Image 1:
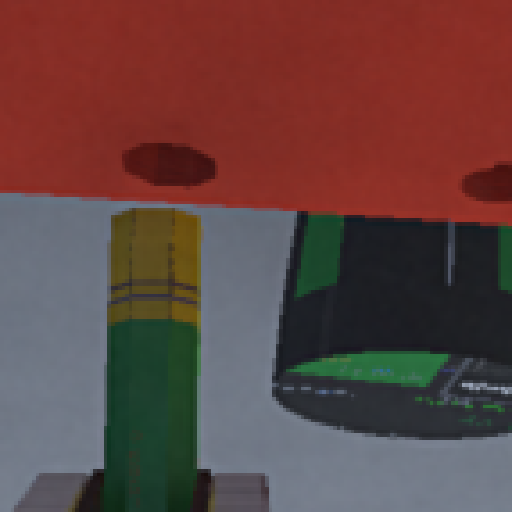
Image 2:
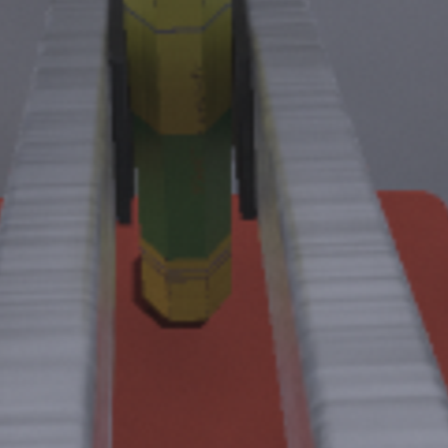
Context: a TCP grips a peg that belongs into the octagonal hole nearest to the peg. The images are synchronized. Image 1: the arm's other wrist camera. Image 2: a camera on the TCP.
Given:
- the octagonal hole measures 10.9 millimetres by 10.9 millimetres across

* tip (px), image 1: (156, 221)
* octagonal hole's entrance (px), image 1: (169, 165)
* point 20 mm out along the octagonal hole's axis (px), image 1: (151, 327)
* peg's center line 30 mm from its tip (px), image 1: (151, 489)
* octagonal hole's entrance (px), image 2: (178, 280)
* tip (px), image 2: (187, 277)
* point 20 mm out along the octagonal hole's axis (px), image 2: (189, 201)
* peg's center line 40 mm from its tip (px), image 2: (179, 58)
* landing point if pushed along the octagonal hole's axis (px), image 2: (182, 310)
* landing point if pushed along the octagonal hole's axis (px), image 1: (164, 152)

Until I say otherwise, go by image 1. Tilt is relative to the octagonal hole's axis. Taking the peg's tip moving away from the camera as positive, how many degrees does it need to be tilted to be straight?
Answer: 5°

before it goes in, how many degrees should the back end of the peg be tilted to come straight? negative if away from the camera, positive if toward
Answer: +5°

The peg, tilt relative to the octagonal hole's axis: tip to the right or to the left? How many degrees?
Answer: left, 5 deg

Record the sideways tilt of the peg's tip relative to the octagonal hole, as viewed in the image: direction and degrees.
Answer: Left, 5°

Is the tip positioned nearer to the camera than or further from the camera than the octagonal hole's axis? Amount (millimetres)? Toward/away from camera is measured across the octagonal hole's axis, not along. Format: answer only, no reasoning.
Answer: nearer, 3.3 mm

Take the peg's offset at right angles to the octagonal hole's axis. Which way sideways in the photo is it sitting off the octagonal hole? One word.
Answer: left

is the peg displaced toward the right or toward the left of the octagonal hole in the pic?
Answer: toward the left

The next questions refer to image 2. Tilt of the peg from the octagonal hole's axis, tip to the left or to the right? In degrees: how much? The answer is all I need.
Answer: right, 5 deg

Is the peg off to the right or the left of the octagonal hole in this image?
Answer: The right

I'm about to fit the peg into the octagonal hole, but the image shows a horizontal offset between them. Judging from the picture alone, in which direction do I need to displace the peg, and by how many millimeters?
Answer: Left, 0.9 mm.
